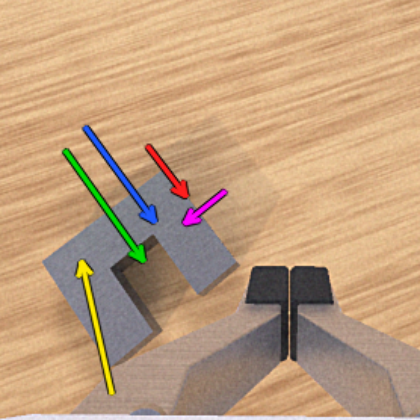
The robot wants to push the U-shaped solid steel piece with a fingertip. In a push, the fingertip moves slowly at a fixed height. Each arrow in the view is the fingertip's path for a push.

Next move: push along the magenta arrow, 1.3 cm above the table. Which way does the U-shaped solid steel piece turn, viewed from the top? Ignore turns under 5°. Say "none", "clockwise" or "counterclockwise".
none
